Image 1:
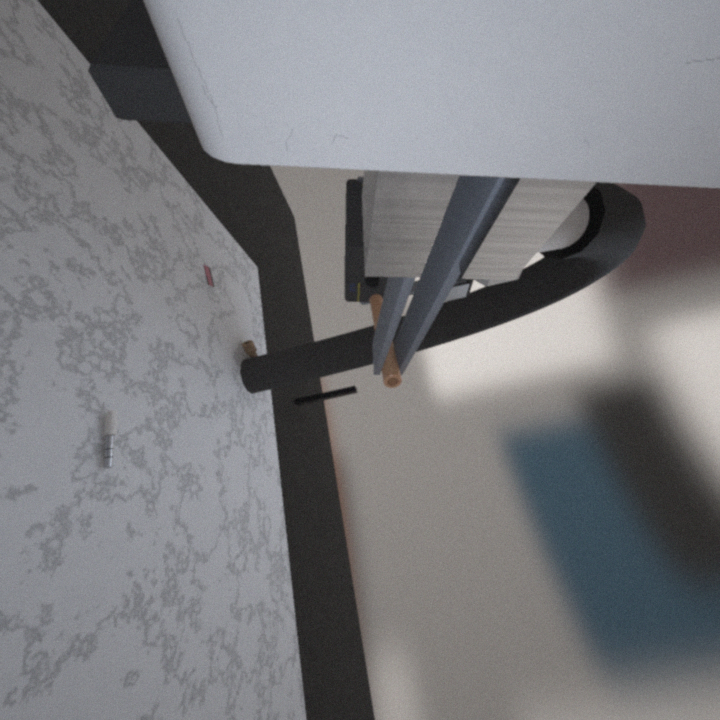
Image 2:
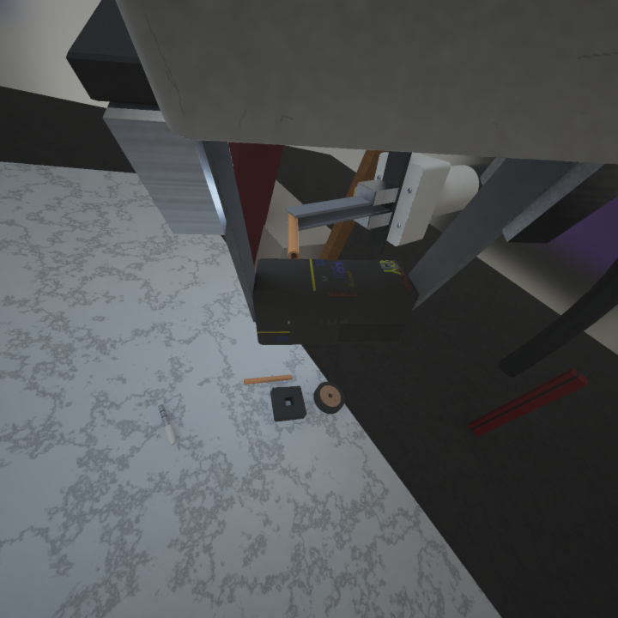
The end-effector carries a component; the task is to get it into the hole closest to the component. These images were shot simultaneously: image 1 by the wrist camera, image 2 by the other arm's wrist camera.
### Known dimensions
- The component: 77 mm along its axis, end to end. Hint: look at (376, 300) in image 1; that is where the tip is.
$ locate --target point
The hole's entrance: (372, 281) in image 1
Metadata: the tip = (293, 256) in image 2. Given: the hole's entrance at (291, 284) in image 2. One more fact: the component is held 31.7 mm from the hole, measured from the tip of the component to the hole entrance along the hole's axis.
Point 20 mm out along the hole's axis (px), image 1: (374, 294)
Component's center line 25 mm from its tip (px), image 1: (380, 320)
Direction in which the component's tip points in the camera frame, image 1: [-0.06, -0.63, 0.77]
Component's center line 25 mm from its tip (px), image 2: (293, 238)
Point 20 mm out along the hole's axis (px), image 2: (291, 265)
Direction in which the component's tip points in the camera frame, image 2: [0.06, 0.68, -0.73]
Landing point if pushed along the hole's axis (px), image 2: (294, 284)
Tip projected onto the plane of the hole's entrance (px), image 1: (371, 279)
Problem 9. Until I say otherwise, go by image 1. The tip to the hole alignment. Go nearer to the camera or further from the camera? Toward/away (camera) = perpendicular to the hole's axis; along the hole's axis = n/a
Further
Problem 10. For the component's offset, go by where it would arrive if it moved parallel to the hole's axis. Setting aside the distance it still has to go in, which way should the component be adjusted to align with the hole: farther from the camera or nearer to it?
Farther
